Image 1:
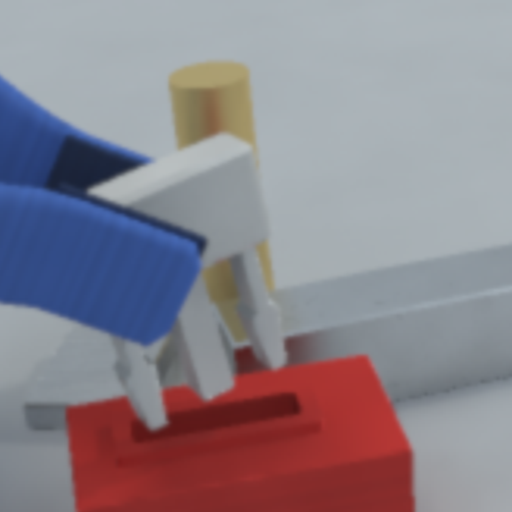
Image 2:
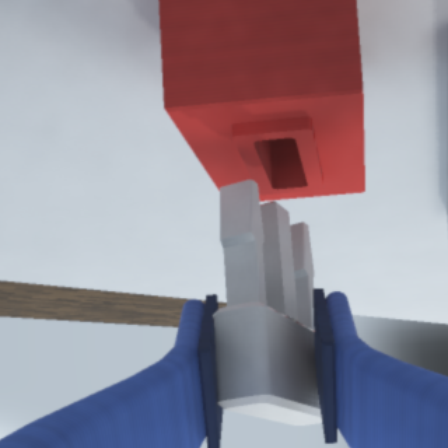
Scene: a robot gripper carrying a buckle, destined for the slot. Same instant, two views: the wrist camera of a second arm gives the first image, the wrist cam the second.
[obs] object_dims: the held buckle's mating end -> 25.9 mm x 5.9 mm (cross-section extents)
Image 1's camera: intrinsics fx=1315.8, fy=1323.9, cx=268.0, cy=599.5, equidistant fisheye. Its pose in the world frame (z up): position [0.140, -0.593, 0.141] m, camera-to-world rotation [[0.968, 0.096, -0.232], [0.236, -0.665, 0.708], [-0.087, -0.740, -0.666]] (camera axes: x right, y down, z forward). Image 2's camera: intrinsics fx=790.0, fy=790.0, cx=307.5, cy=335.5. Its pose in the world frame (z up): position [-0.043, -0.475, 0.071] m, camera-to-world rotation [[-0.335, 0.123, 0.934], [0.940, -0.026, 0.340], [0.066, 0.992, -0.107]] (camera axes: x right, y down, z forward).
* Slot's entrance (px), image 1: (215, 416)
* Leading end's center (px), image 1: (212, 388)
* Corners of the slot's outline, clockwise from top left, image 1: (128, 420), (294, 390), (303, 413), (133, 444)
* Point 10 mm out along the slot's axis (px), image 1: (208, 362)
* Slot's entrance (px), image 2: (282, 166)
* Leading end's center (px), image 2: (266, 208)
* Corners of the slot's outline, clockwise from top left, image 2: (252, 141), (295, 137), (308, 186), (272, 189)
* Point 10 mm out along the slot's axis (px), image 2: (286, 222)
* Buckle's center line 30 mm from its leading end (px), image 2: (280, 379)
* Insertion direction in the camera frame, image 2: [-0.07, -0.99, 0.11]
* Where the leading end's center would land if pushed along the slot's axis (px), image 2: (264, 167)
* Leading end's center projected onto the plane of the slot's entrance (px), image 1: (217, 428)

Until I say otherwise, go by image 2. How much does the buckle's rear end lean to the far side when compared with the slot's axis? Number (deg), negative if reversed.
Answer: -8

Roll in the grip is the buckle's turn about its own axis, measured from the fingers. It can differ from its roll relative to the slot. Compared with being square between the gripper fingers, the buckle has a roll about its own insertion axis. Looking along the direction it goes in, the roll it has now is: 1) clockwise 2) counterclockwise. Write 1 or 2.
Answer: 2

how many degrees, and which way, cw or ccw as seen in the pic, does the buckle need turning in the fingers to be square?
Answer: 24° cw

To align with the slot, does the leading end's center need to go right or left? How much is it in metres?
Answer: Right, 0.0032 m

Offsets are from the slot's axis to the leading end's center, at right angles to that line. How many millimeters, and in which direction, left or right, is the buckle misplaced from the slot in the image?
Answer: 3.2 mm, left

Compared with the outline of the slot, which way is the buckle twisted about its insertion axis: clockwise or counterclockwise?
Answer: It's twisted counterclockwise.

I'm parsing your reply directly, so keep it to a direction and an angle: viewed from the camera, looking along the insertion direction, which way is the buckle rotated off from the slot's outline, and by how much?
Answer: counterclockwise 18°

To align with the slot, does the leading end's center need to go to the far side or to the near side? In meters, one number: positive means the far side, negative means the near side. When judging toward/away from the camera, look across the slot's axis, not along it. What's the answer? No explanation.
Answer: -0.0002

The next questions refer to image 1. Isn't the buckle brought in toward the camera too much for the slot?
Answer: Yes

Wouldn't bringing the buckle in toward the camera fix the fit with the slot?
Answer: No
